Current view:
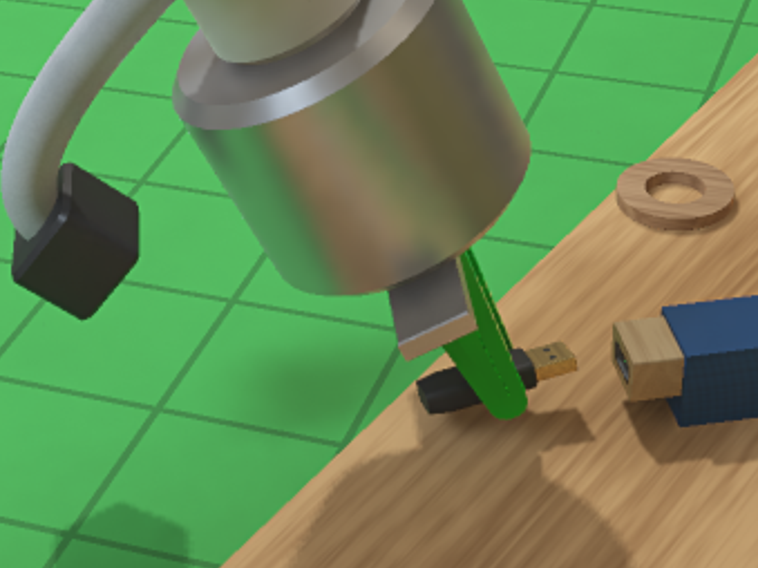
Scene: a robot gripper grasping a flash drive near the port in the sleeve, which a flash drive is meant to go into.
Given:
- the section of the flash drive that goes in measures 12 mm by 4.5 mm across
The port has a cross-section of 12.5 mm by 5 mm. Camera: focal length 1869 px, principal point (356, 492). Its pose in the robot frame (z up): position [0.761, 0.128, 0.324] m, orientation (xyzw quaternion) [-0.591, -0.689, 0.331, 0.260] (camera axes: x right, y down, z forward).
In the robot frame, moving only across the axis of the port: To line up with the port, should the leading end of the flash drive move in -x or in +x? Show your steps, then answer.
Move down in the image ≈ 3.6 mm, along [0.57, 0.20, -0.80]
Move away from the camera ≈ -4.9 mm, along [-0.75, -0.26, -0.61]
x: 3.6 × 0.57 + -4.9 × -0.75 = 5.7 mm
Final answer: +x

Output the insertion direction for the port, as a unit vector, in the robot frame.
[-0.32, 0.95, 0.00]

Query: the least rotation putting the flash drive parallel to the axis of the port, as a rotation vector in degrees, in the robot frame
[-6, -2, -6]

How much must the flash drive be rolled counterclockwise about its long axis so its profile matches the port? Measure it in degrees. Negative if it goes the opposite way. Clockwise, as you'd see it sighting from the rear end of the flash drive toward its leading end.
-12

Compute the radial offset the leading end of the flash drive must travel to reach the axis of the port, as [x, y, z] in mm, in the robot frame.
[5.8, 2.0, 0.2]

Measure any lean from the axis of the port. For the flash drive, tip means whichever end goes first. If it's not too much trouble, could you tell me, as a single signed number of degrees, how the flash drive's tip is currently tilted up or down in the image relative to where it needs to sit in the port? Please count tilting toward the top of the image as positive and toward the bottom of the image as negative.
+9°

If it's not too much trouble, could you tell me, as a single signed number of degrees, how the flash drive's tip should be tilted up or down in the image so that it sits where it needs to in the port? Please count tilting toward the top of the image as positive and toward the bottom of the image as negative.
-9°

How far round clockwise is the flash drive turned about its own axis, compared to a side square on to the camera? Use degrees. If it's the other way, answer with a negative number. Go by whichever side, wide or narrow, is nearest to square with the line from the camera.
+27
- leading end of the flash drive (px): (570, 355)
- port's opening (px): (622, 361)
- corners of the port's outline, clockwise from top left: (616, 341), (628, 367), (627, 382), (615, 355)
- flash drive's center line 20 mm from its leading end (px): (501, 374)
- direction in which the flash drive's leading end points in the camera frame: [0.95, -0.28, 0.10]
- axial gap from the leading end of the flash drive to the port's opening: 13.1 mm
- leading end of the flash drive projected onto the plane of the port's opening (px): (616, 349)
